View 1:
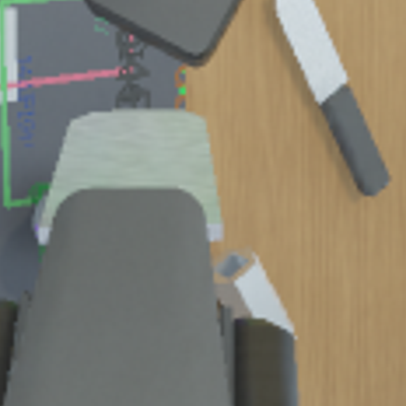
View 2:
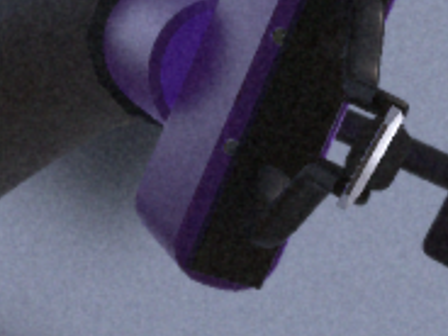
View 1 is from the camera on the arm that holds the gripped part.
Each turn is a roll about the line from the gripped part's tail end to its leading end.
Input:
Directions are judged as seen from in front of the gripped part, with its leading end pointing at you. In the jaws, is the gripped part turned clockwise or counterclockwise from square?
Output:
clockwise
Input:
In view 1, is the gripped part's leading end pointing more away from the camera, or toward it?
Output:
away
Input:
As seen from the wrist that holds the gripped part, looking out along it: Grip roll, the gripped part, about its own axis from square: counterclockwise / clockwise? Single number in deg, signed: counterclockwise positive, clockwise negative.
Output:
5
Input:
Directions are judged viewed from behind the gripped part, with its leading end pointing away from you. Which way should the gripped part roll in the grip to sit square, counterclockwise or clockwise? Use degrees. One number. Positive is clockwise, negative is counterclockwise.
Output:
5
